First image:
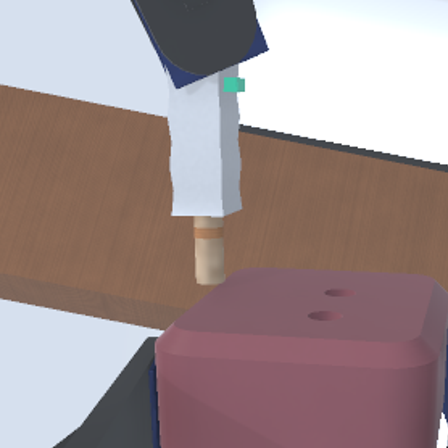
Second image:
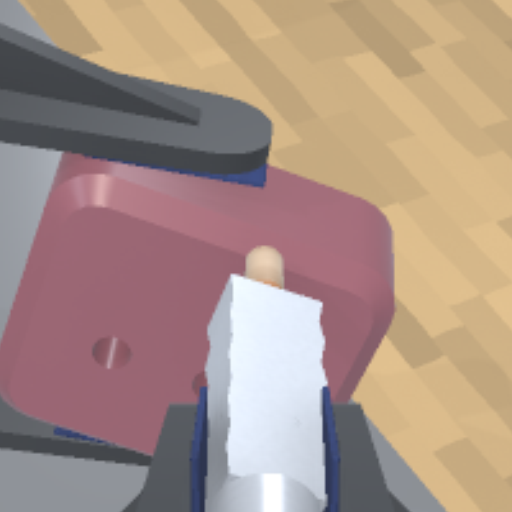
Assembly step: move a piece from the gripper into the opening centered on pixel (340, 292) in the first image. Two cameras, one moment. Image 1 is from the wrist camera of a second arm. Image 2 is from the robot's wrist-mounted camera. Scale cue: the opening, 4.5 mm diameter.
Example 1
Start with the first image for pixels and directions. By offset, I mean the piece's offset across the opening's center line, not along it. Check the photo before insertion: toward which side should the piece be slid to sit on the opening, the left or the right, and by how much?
The right, 18.2 mm
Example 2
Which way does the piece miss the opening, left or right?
left
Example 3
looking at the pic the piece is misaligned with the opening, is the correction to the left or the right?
to the right
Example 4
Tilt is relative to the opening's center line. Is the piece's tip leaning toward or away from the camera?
It's leaning toward the camera.
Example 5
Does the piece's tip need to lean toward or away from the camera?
It needs to lean away from the camera.
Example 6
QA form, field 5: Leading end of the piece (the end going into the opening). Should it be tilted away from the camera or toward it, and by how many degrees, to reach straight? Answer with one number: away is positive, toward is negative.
3°
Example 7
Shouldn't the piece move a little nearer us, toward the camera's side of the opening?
Yes
